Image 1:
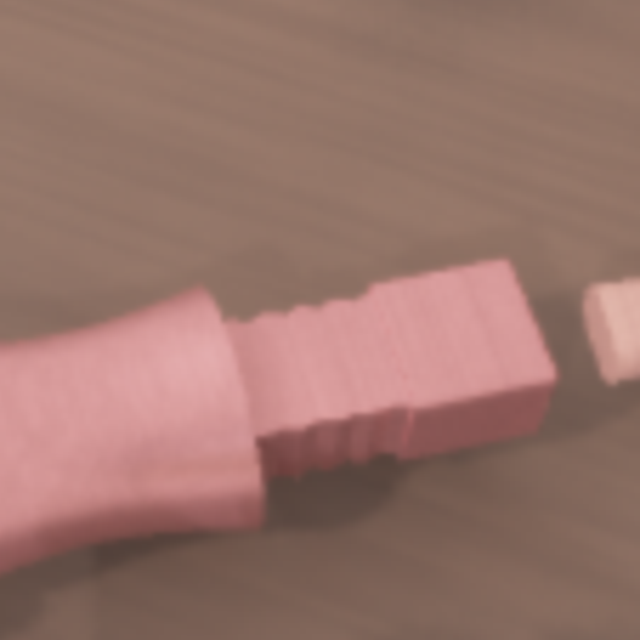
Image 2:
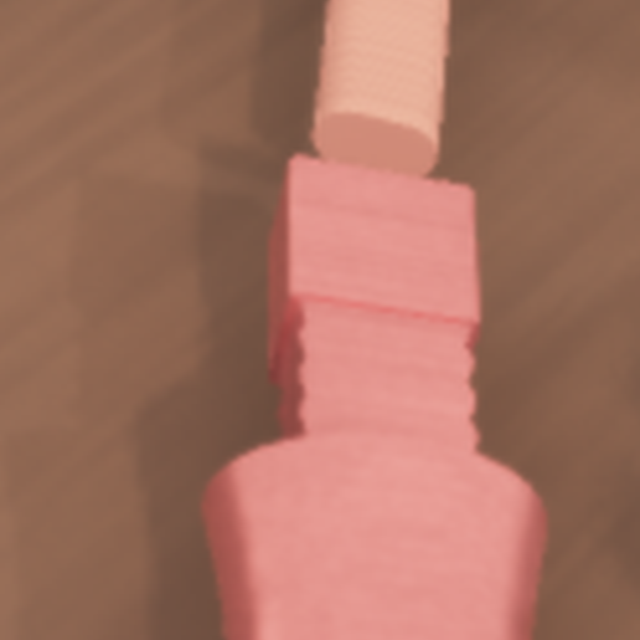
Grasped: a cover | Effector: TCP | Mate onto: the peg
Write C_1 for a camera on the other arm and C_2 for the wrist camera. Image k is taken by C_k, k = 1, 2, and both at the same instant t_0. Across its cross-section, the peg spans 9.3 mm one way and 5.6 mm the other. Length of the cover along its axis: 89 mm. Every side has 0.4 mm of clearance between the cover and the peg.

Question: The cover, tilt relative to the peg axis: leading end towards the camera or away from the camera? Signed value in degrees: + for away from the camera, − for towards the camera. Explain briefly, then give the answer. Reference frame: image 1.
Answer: If it were straight, the cover would be seen about 74° from end-on
It's seen about 71° from end-on
Its back end leans 74 - 71 = 3° towards the camera, so its leading end points away from the camera
Final answer: 3
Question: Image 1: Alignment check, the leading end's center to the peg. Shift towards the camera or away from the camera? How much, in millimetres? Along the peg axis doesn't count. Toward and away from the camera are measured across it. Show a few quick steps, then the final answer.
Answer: Image 1: leading end at (524, 345), peg at (600, 333)
Image 2: leading end at (369, 216), peg at (375, 146)
Let g be the gap along the axis, d the offset away from image 1's camera, and s the offset downward in image 1
s ≈ 0.1 mm
In image 1 it looks 6.8 mm out along the axis: 0.95 g + 0.31 d = 6.8
In image 2 it looks 0.1 mm across the axis (right is positive): -0.64 d + 0.77 s = 0.1
Solving: g = 7.2 mm, d = 0.0 mm
Final answer: 0.0 mm
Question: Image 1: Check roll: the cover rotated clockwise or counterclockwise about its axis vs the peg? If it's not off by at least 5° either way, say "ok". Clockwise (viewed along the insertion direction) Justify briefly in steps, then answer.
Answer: Across its leading end, its midline runs from (499, 285) to (549, 406)
Matched to the peg, that would run from (499, 285) to (549, 406)
So it's rolled about 0°
Final answer: ok
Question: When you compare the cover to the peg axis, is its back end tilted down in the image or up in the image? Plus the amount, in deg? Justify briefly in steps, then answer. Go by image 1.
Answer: Leading end at (524, 345)
30 mm back along its center line: (202, 411)
If it were straight, that would be at (195, 390)
The difference has a component of 22.3 px down in the image
At about 11.38 px/mm, that's 22.3 / 11.38 = 2.0 mm
Its back end leans asin(2.0 / 30) = 4° that way, so its leading end points up in the image
Final answer: Down, 4°
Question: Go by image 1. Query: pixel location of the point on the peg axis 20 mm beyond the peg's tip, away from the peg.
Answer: (384, 363)
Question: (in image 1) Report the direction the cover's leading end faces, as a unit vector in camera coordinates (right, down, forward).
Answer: [0.96, -0.20, 0.17]
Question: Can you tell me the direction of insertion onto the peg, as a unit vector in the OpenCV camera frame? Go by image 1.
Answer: [0.98, -0.14, 0.11]
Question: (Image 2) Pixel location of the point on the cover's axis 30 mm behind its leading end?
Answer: (378, 547)
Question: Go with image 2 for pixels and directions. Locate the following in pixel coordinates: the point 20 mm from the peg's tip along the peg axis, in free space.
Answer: (355, 349)
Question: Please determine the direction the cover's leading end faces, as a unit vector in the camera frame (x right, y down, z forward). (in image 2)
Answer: [-0.07, -0.87, 0.49]
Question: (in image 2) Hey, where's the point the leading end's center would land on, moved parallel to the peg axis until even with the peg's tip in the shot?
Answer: (376, 146)
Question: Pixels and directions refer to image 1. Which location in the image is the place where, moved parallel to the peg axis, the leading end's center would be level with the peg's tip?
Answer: (600, 334)
